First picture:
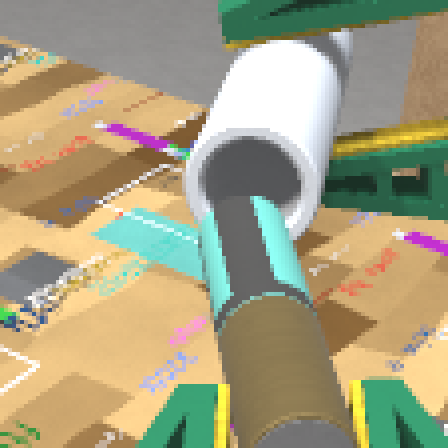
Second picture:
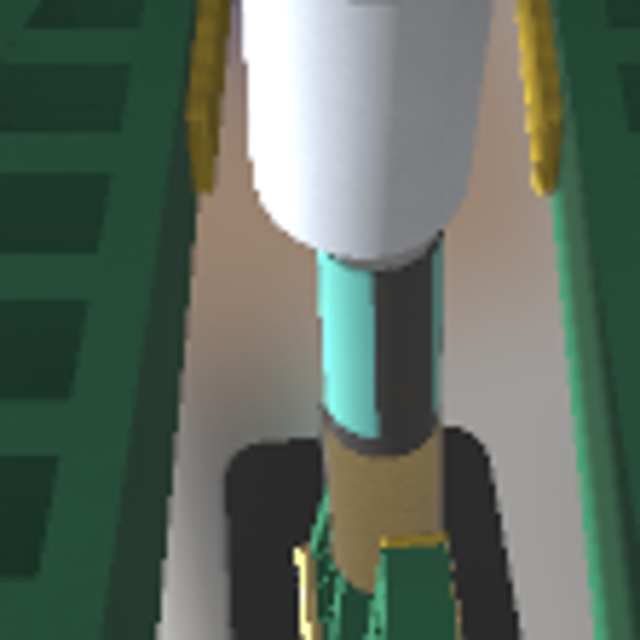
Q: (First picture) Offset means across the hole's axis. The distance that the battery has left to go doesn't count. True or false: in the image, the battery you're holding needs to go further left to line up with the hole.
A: True
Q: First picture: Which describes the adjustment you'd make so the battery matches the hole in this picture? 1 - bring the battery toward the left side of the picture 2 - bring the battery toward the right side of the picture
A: 1
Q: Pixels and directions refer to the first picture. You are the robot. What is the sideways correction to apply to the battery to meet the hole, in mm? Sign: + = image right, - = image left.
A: -0.7 mm
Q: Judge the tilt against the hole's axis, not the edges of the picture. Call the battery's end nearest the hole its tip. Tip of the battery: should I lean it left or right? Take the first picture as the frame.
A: Right.
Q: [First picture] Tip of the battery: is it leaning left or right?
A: Left.
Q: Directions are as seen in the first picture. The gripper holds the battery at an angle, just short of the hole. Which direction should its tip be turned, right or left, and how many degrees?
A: Right, 14 degrees
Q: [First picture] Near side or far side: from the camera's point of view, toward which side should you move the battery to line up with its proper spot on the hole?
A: Near side
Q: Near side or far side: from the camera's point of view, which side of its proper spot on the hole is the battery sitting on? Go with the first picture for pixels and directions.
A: Far side
